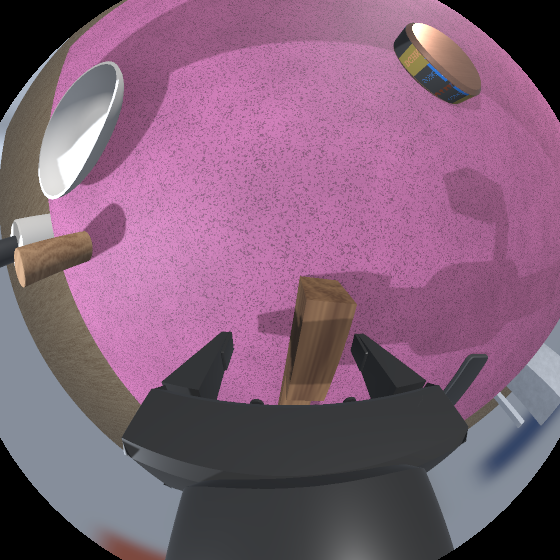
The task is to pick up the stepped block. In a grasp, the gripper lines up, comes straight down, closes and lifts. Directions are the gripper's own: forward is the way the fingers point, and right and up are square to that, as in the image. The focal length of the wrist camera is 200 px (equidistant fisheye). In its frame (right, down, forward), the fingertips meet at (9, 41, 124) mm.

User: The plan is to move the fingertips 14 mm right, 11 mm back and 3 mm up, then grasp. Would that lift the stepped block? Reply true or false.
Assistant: true
